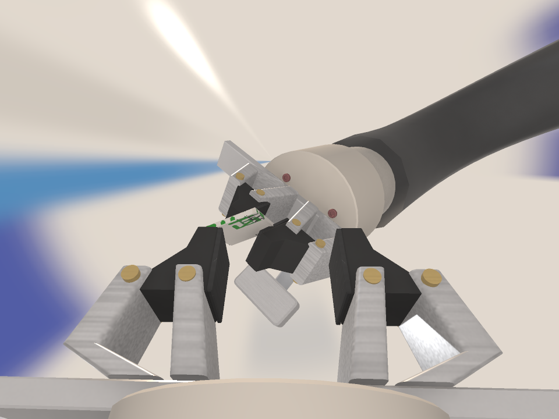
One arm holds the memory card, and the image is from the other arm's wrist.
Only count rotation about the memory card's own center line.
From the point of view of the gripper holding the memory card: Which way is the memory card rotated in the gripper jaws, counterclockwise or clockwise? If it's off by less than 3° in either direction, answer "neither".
counterclockwise
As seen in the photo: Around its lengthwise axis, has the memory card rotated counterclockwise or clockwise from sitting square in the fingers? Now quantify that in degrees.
30° clockwise
